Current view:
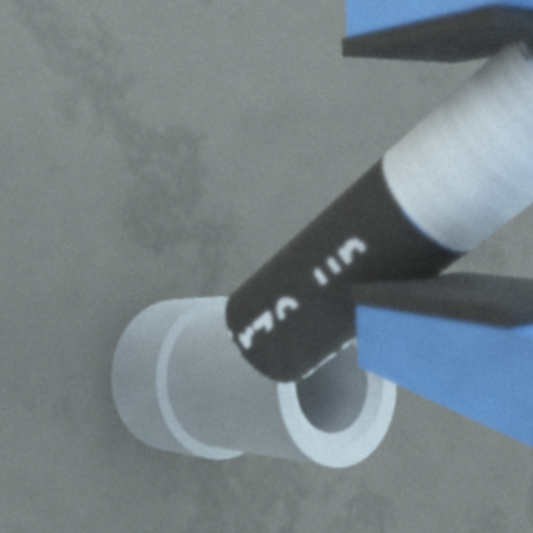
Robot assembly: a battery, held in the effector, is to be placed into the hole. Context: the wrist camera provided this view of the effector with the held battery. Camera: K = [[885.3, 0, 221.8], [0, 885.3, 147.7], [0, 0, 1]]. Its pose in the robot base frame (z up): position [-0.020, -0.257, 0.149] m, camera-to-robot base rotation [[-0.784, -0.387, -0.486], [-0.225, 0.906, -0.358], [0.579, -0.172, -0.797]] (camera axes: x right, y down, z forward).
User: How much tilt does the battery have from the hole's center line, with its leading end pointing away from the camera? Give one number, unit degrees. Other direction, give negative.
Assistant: -6.4

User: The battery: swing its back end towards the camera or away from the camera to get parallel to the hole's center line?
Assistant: towards

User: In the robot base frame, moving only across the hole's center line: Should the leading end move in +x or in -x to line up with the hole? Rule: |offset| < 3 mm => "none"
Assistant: -x

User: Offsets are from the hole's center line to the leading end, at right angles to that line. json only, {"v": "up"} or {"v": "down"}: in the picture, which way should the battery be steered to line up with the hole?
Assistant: {"v": "down"}

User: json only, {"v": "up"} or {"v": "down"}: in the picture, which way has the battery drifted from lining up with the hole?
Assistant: {"v": "up"}

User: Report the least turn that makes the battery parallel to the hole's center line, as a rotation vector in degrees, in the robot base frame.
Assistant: [-31, -2, 0]

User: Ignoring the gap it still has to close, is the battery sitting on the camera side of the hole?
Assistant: Yes

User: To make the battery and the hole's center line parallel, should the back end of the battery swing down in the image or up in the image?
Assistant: down

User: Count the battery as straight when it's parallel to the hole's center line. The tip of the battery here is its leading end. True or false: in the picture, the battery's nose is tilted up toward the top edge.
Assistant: False

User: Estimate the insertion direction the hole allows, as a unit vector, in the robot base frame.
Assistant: [0.00, 0.00, -1.00]
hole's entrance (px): [340, 383]
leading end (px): [267, 335]
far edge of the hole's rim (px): [375, 383]
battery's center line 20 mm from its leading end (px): [370, 248]
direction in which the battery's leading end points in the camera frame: [-0.59, 0.62, 0.51]
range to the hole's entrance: 14.0 cm
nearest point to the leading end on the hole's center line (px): [387, 385]
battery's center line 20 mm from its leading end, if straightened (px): [377, 334]
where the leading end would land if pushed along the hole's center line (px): [223, 335]
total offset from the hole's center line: 23 mm
